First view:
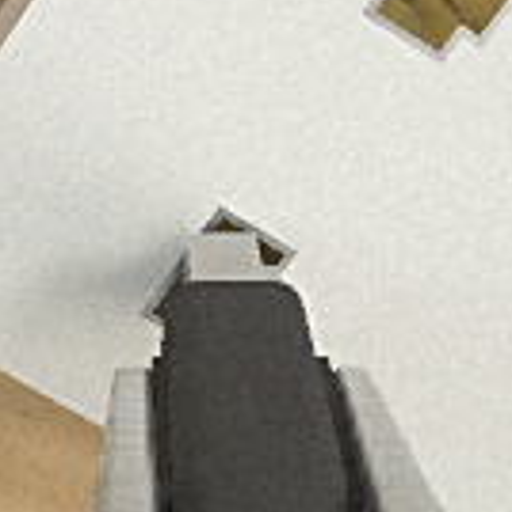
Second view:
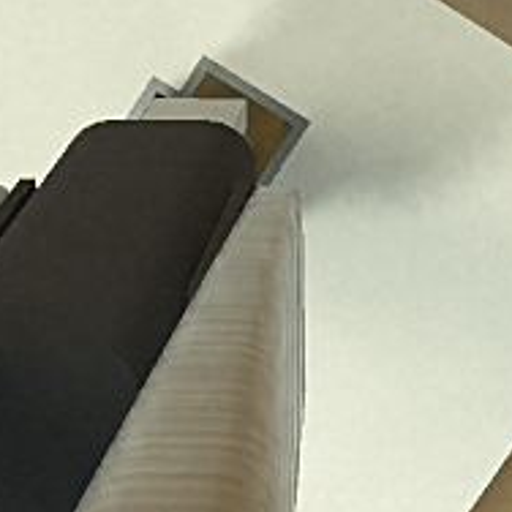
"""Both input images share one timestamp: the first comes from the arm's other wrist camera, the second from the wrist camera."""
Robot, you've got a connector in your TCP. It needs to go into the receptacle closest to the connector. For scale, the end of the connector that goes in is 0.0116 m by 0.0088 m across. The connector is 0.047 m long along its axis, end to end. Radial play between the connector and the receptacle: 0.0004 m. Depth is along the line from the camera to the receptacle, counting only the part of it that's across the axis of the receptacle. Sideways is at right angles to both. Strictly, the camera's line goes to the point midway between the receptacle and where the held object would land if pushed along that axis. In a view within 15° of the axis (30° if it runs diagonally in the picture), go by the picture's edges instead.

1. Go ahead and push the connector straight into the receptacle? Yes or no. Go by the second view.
No. Turn the connector 33.0° clockwise, as seen from its tail end. Then slide it straight in.
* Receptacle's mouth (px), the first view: (218, 283)
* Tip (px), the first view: (219, 286)
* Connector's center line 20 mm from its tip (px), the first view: (235, 400)
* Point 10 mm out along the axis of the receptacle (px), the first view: (225, 335)
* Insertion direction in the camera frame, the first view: [0.00, -0.30, 0.95]
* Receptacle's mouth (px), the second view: (206, 166)
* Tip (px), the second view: (202, 175)
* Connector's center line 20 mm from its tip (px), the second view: (150, 276)
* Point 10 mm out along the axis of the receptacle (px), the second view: (182, 213)
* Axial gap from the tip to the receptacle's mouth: 1.1 mm
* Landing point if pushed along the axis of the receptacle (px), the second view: (205, 170)
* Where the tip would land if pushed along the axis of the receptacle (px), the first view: (218, 281)

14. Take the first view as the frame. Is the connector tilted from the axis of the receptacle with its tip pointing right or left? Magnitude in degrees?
0.0°

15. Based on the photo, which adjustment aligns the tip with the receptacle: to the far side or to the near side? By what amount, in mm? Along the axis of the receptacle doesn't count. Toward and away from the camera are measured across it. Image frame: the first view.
0.2 mm to the far side
